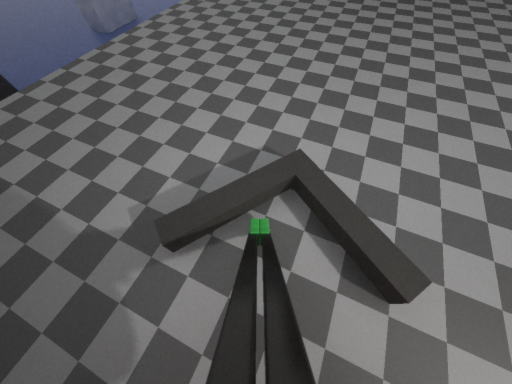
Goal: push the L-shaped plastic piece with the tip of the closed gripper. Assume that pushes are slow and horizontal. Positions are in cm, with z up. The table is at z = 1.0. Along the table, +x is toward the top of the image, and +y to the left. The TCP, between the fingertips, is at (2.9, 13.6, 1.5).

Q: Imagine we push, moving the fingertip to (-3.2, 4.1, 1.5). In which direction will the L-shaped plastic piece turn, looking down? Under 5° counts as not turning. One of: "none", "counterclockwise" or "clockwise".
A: none
